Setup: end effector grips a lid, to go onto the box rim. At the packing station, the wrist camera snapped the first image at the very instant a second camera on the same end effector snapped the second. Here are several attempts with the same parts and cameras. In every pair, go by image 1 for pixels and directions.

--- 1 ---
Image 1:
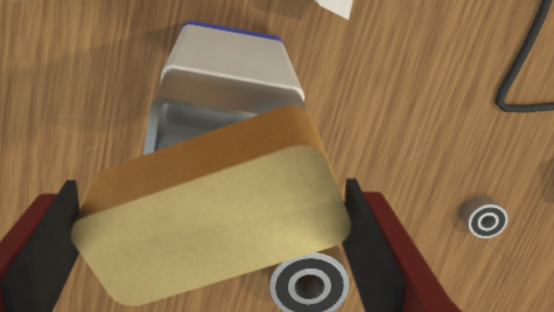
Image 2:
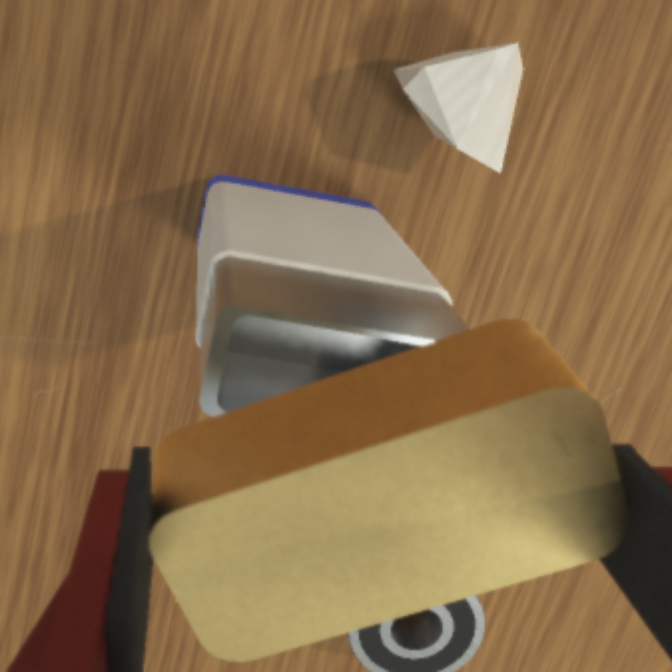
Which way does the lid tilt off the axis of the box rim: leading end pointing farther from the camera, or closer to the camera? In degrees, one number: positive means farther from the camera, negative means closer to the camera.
-6

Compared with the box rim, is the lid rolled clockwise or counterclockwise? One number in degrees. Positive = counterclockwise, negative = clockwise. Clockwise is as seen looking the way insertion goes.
33
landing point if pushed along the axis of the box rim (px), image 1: [217, 127]

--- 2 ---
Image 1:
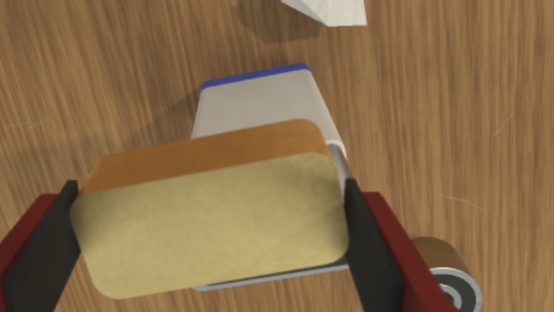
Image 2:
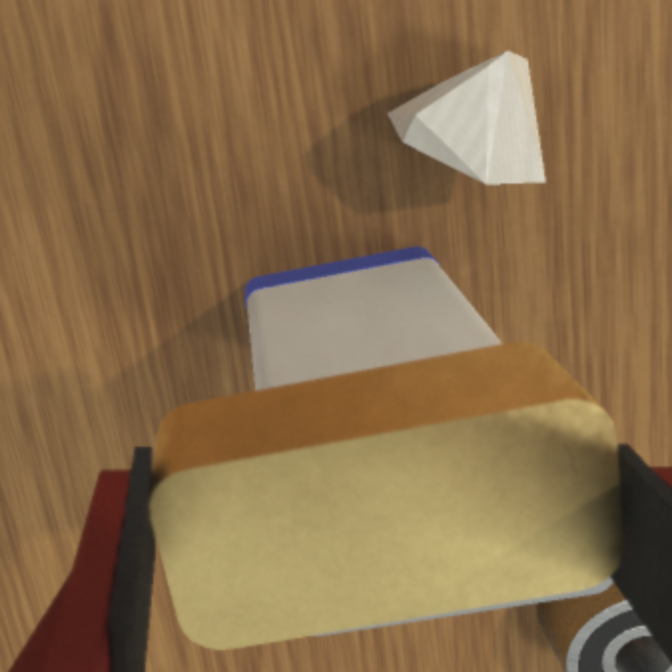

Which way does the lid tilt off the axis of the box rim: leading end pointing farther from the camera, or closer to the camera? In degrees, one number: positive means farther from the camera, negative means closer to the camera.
1

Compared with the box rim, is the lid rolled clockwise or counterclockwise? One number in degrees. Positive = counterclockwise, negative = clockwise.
0
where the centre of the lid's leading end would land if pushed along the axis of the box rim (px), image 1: [214, 171]

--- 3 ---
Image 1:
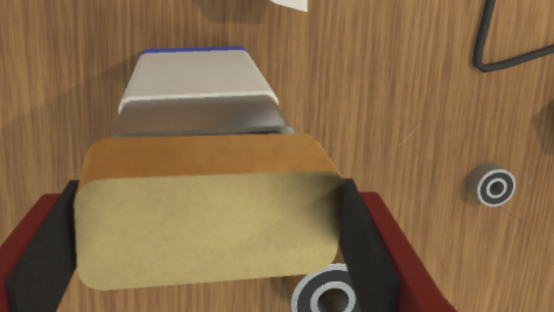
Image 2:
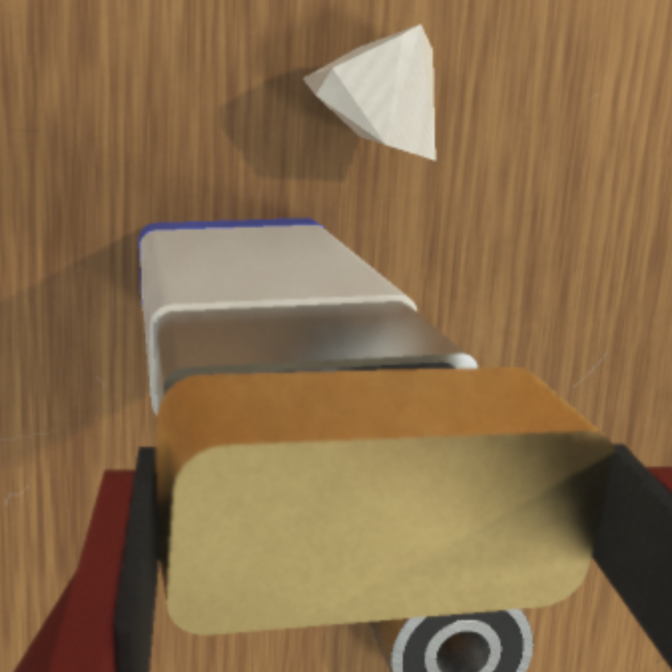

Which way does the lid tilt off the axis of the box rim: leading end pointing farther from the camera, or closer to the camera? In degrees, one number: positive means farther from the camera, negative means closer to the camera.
-7

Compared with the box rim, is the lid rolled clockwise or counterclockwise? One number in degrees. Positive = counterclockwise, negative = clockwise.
-4
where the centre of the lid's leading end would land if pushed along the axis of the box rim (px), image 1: [203, 157]

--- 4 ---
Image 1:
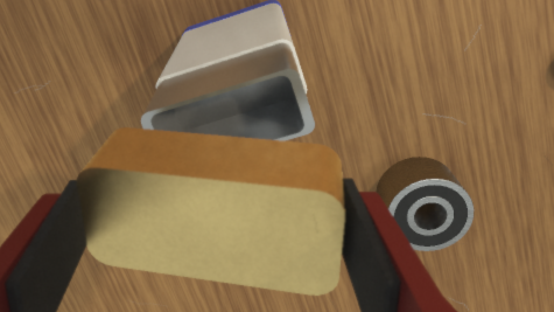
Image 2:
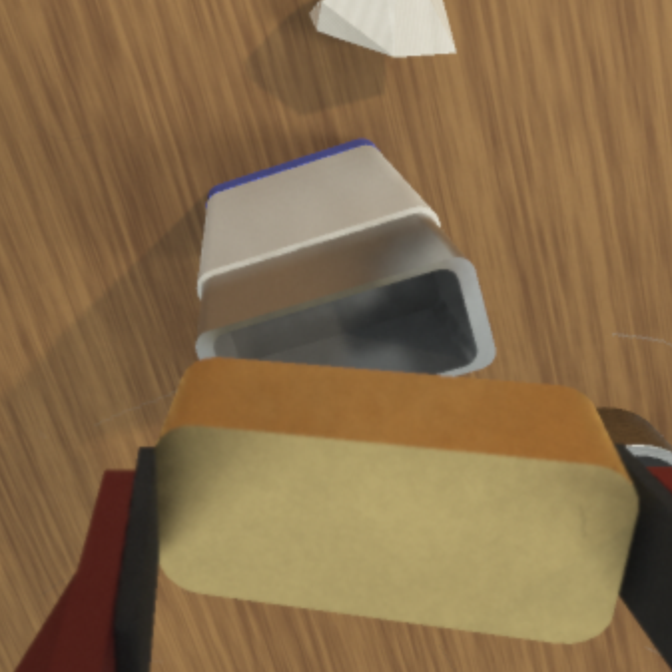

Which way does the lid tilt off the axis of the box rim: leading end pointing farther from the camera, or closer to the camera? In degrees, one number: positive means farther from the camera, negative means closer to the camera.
-5

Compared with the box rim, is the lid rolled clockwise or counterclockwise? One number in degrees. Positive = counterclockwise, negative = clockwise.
-19
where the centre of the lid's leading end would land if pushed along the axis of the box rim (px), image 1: [227, 123]
